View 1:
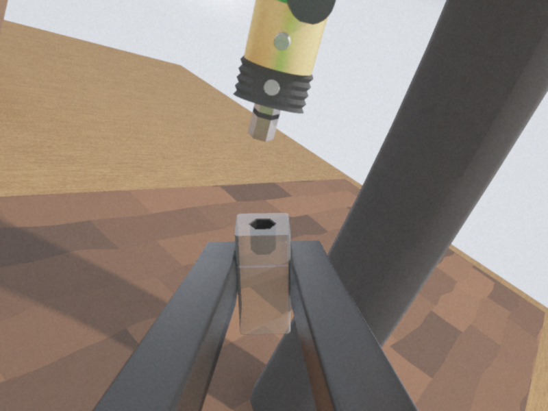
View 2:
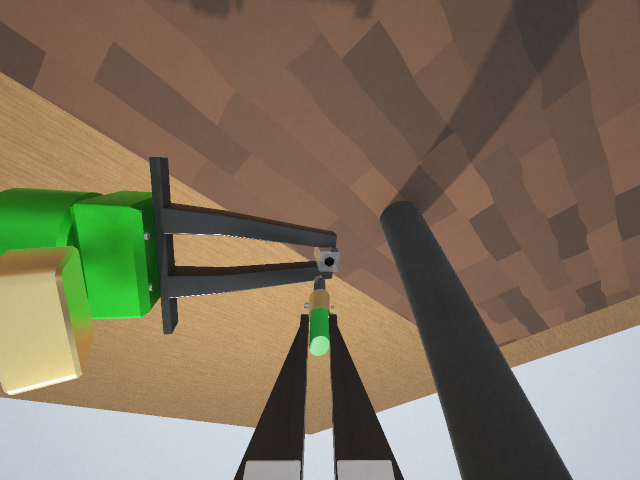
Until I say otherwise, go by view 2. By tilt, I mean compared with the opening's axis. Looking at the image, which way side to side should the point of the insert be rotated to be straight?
Left
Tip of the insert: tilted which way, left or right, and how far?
11° to the right
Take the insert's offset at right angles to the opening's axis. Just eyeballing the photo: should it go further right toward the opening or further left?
It should go further right.
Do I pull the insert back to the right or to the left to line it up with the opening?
right
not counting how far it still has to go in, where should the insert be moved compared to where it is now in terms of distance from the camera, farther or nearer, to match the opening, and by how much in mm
farther, 4 mm
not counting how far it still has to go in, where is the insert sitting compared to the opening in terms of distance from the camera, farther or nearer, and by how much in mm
nearer, 4 mm
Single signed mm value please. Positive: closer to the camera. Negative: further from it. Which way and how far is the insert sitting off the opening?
4
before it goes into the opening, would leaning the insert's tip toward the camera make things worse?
yes
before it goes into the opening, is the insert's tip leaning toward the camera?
yes
